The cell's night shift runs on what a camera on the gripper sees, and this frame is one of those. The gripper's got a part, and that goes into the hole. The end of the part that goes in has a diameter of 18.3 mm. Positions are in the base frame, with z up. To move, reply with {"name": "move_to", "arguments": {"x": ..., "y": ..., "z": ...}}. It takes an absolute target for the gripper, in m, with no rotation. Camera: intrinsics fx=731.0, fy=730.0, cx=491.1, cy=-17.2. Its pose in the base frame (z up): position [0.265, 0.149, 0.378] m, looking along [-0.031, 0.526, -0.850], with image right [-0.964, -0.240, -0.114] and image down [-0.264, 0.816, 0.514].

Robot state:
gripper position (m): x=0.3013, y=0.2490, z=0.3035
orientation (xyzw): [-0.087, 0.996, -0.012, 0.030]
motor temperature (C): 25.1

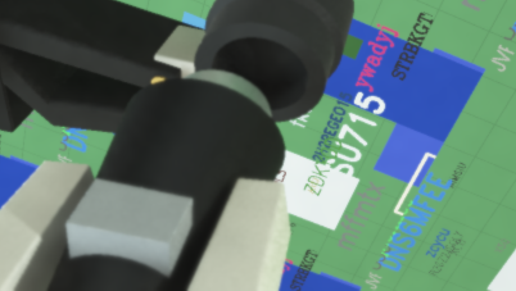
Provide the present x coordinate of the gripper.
0.3013 m

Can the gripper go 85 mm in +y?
{"name": "move_to", "arguments": {"x": 0.3013, "y": 0.3340, "z": 0.3035}}
